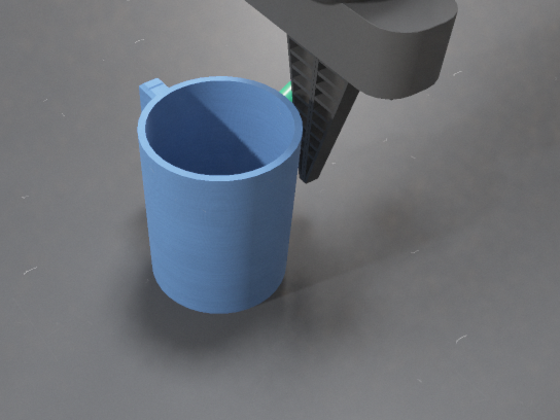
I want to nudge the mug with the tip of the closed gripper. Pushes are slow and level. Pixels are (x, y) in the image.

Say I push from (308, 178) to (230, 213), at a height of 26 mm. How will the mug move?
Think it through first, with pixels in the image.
In the image, it goes mostly left.
The center of mass is at (212, 201). Projected to the push's height, it's at (212, 221).
The push's line passes through the center of mass.
Pushing left, through the center of mass, slides it with almost no turn.
Answer: It slides along with almost no turn.
